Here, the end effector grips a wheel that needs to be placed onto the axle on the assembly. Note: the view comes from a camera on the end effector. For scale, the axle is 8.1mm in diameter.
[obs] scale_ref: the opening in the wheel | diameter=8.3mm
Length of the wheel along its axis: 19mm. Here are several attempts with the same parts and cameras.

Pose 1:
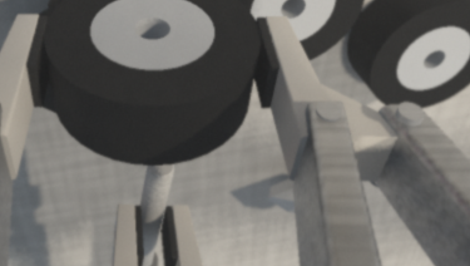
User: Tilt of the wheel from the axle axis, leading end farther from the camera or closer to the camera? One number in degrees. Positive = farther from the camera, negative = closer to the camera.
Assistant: 1

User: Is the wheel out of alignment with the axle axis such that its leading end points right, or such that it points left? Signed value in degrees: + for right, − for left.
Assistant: 6

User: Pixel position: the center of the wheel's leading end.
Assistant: (151, 88)

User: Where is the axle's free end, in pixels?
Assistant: (161, 165)

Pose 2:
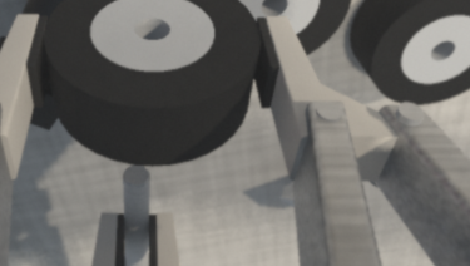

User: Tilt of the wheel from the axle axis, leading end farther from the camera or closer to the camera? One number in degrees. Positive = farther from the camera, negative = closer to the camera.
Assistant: 0

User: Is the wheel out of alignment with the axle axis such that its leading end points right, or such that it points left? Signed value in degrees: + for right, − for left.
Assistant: 0

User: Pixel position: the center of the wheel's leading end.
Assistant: (151, 88)

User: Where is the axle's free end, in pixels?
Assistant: (136, 174)

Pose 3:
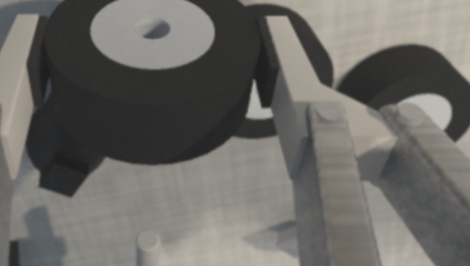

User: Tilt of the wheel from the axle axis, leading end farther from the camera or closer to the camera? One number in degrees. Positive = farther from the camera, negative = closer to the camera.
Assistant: 0

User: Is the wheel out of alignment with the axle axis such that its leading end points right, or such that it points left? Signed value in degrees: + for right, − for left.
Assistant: 0

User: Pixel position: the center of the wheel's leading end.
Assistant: (151, 89)

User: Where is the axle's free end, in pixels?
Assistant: (147, 239)

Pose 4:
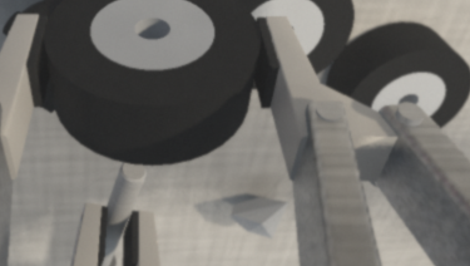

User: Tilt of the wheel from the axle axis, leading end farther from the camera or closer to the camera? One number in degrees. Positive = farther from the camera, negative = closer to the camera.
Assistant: 4

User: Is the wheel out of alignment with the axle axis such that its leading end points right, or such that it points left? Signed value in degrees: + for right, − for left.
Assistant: 13

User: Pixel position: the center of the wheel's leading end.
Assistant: (151, 88)

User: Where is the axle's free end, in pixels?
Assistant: (133, 169)

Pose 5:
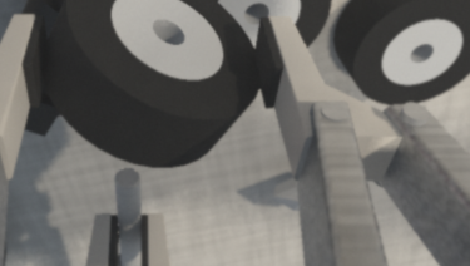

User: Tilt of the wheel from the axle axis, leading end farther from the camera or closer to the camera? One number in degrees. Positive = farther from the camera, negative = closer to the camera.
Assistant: 4

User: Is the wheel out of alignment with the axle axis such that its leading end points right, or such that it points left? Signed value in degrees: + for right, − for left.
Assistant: -25

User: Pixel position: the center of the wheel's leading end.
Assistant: (135, 84)

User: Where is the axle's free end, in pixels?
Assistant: (127, 177)

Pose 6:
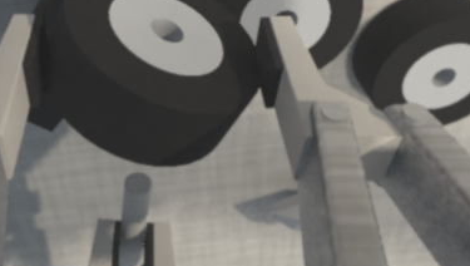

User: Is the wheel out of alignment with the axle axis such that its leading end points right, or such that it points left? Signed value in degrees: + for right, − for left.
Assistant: -17

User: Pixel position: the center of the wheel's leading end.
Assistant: (137, 85)

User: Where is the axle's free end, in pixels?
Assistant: (138, 182)

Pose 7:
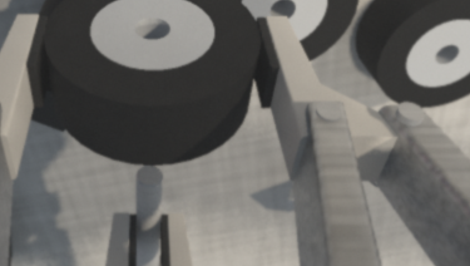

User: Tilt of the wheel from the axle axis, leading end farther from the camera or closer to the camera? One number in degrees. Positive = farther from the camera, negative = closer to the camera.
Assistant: 0

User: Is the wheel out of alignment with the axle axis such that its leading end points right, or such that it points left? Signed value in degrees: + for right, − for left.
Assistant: 0

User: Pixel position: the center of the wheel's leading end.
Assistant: (151, 88)

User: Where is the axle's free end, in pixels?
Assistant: (149, 175)

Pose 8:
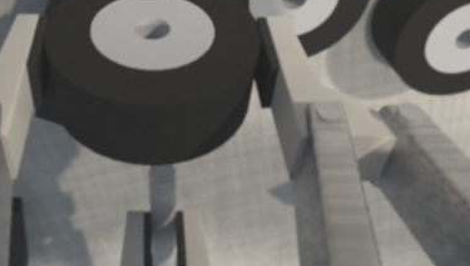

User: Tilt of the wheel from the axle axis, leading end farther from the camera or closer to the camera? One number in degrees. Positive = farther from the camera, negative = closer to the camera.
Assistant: 0

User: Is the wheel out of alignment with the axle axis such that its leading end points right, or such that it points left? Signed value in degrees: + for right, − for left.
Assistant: -2

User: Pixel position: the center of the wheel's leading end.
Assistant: (151, 88)

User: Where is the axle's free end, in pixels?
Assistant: (162, 170)
